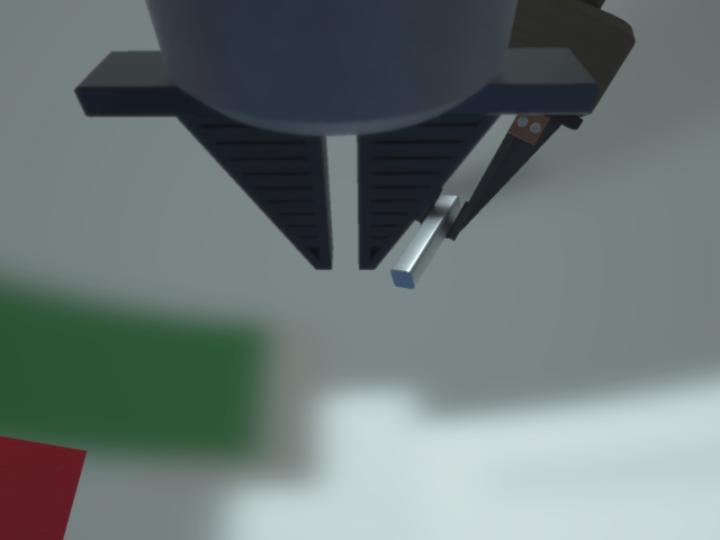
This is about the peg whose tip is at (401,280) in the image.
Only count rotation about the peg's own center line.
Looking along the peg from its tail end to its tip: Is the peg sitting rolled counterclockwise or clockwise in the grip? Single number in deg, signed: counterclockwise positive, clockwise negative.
-30
